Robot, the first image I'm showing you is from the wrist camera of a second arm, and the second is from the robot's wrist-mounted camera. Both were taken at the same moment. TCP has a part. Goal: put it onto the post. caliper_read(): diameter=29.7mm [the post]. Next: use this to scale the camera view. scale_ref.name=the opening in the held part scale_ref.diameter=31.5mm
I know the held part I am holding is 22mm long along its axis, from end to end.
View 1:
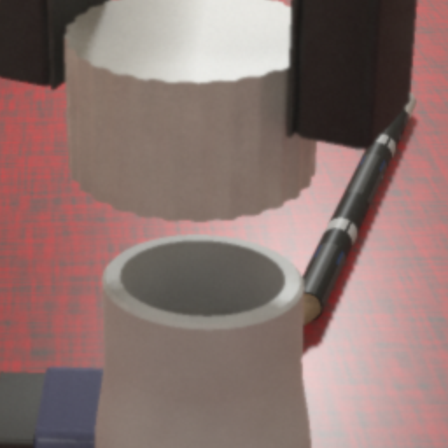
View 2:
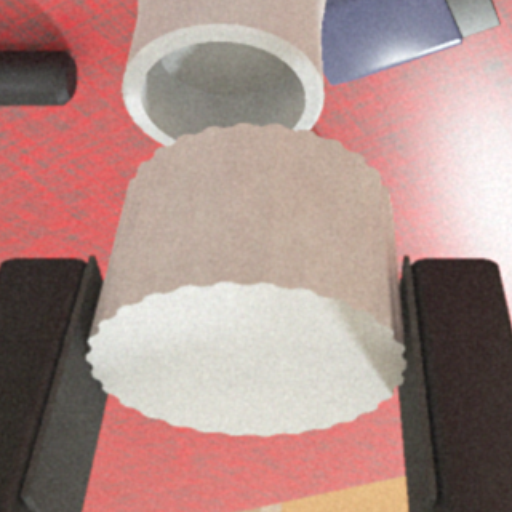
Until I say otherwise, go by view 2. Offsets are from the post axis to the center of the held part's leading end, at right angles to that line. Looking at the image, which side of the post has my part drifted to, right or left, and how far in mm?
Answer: Right, 6.1 mm
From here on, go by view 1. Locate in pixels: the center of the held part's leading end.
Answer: x=189, y=163
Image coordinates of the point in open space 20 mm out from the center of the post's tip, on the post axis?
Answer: x=201, y=153
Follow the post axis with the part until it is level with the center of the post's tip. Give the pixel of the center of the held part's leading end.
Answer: x=190, y=249
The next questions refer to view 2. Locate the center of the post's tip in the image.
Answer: x=224, y=100
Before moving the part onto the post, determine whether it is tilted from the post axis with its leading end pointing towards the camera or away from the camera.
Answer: Away
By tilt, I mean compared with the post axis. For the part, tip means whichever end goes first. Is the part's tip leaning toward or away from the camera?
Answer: It's leaning away from the camera.
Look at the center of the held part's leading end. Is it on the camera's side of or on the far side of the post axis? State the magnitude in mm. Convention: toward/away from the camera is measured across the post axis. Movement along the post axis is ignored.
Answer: 6.9 mm to the far side
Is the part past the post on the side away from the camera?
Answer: Yes
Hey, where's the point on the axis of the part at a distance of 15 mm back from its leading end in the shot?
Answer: x=252, y=316
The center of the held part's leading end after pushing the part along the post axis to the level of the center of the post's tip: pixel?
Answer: x=262, y=132
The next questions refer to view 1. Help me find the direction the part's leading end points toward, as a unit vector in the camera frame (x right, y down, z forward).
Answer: [0.07, 0.92, 0.40]
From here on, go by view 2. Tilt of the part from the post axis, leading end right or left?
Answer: Right
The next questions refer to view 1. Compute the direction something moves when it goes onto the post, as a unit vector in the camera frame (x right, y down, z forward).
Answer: [0.07, 0.94, 0.34]
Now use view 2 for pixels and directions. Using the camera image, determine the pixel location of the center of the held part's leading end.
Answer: x=260, y=213
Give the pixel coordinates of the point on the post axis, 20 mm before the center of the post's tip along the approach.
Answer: x=213, y=219
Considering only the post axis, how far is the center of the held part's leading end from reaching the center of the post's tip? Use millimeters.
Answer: 14.5 mm
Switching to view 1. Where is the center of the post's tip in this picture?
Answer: x=201, y=276
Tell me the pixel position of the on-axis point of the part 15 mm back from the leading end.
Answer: x=190, y=73
